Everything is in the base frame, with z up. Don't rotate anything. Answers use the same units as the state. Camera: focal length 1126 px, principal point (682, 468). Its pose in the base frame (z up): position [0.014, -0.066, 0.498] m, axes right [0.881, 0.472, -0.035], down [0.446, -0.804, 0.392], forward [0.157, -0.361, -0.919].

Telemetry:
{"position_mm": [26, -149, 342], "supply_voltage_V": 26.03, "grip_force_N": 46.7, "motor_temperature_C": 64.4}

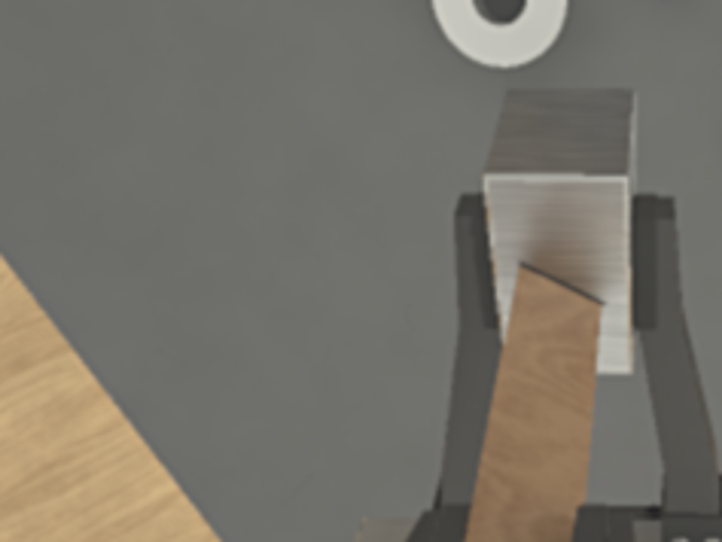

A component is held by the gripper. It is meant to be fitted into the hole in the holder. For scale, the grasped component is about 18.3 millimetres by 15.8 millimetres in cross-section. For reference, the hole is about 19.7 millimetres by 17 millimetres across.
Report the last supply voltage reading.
26.03 V

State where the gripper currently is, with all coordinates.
[26, -149, 342]
